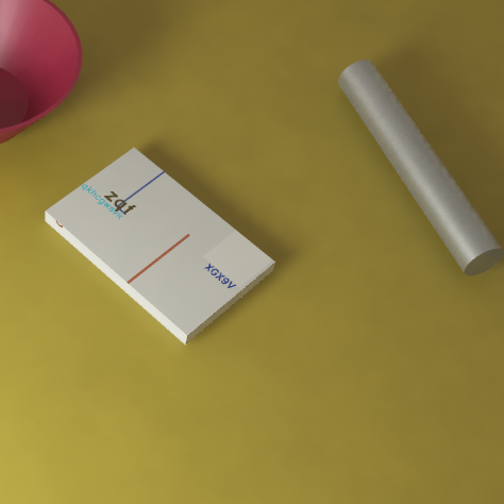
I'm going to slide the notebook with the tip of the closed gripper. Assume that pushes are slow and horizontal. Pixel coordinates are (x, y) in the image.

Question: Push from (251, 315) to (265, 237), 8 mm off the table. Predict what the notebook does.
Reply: It slides, and turns counterclockwise by about 20° (seen from above).
